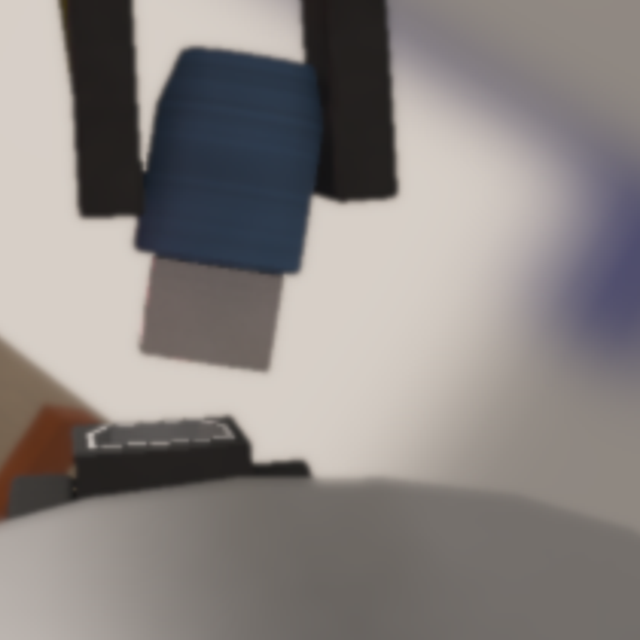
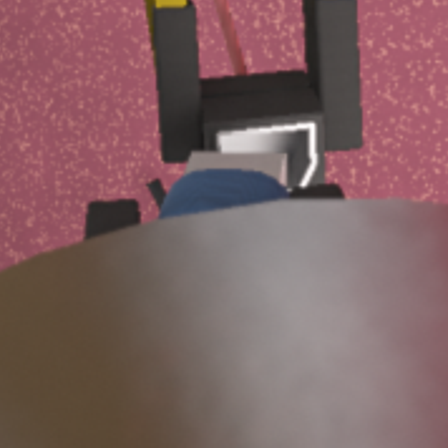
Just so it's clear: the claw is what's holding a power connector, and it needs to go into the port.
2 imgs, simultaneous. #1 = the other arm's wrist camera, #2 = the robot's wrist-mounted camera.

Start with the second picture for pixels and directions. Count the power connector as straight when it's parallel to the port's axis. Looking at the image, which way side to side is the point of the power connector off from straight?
Right
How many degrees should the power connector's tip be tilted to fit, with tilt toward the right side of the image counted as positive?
-12.8°
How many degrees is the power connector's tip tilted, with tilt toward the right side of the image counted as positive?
12.8°
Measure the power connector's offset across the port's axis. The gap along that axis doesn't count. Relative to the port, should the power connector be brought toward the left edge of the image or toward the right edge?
It should be brought toward the right edge.
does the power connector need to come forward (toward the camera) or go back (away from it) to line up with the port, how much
back, 1.5 mm
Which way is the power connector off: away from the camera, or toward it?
toward
